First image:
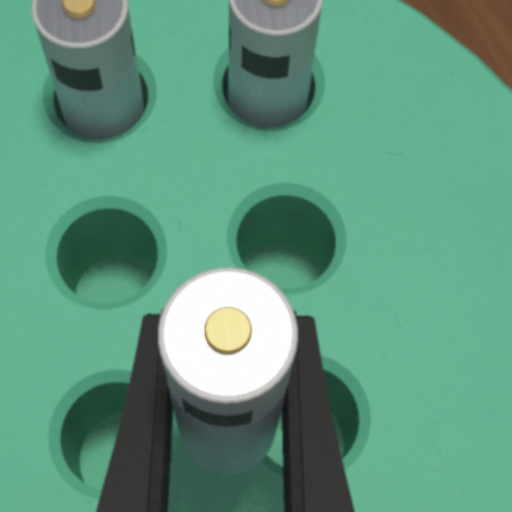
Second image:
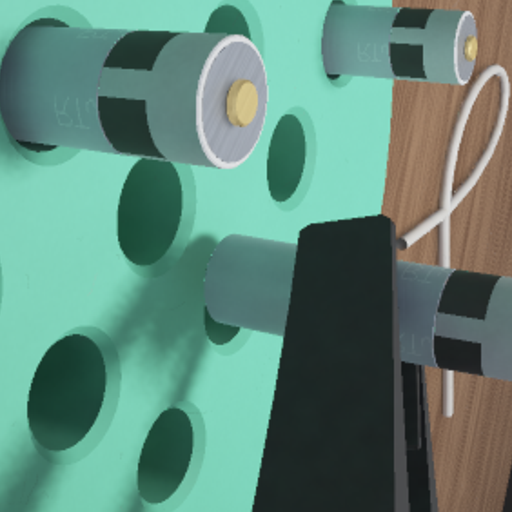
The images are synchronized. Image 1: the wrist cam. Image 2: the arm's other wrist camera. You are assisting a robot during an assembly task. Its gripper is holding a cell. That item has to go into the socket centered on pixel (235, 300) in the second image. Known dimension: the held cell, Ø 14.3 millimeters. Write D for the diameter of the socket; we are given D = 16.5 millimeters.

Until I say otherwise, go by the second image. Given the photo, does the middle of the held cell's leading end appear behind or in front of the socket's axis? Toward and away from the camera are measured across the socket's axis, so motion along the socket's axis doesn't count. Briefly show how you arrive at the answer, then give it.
Tip at [227, 278], socket at [235, 300]
Gap along the axis ≈ 4.4 mm
Pushed straight in, it lands at [203, 273]
Its miss has a component of 36.4 px toward the viewer
Scale that way ≈ 3.07 px/mm
Offset = 36.4 / 3.07 = 11.9 mm
Answer: in front
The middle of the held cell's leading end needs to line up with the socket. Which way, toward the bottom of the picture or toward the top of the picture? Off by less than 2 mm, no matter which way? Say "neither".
down
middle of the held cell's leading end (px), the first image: [227, 425]
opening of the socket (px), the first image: [306, 416]
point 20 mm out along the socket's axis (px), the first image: [318, 387]
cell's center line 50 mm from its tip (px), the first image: [228, 332]
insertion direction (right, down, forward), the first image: [-0.03, 0.38, 0.93]
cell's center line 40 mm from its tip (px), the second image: [472, 322]
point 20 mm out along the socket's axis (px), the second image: [341, 321]
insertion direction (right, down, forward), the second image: [-0.93, -0.11, 0.36]
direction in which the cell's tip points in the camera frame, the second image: [-0.93, -0.10, 0.36]
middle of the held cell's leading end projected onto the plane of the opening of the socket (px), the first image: [227, 431]
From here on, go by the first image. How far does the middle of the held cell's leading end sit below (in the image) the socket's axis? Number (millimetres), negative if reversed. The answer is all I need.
+2.3
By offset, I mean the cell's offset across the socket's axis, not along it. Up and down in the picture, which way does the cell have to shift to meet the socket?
Up
